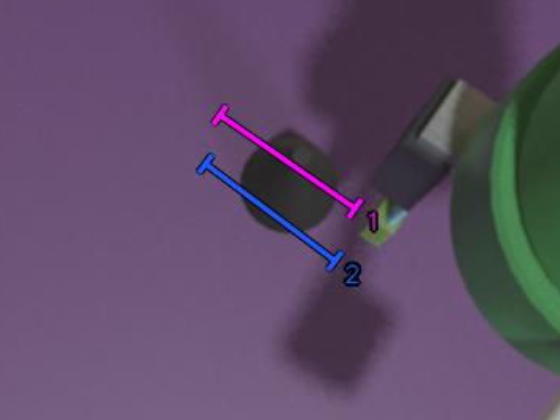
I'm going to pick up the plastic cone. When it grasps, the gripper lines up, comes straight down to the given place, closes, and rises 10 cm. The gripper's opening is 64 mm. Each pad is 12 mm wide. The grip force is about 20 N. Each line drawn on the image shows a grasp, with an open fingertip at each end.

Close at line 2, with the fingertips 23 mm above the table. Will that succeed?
No
